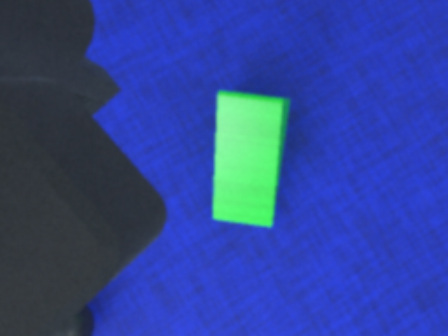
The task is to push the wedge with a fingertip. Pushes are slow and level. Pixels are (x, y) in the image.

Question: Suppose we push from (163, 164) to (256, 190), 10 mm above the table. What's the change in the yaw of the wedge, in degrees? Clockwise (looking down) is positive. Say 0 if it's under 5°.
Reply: -43
